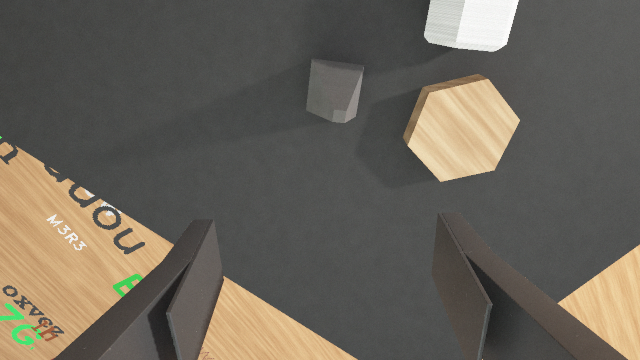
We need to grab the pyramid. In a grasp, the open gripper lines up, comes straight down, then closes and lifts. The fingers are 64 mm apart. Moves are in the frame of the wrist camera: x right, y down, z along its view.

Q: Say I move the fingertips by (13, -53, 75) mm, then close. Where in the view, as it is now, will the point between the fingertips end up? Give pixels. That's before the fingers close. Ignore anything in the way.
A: (350, 113)

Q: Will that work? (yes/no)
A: yes
